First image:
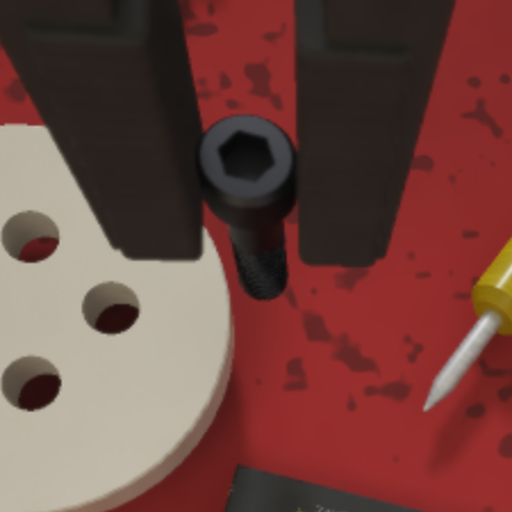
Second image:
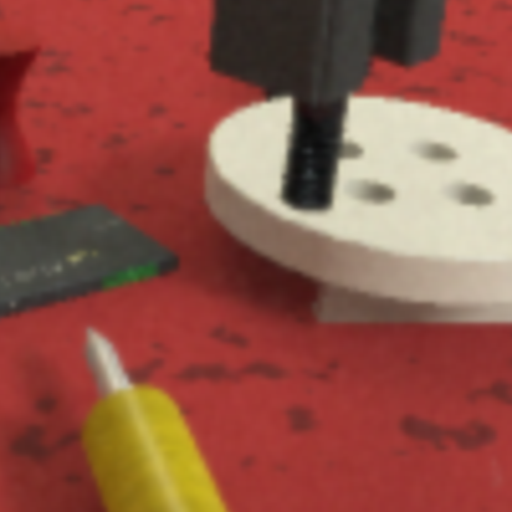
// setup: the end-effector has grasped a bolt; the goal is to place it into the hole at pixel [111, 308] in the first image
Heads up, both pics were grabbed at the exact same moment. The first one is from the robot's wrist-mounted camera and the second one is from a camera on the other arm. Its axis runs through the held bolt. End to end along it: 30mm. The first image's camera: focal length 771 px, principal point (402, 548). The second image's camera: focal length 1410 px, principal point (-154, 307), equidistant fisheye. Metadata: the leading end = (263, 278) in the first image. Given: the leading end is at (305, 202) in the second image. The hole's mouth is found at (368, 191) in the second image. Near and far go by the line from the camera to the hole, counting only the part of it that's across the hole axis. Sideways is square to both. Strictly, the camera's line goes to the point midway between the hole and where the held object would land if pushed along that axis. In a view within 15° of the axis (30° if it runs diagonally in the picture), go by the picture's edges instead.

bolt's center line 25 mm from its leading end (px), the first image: (249, 180)
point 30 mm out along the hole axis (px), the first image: (50, 197)
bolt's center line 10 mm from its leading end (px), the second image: (315, 137)
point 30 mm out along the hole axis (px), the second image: (395, 9)
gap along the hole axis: 6.4 mm
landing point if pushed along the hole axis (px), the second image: (299, 242)
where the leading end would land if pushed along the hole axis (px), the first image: (265, 297)
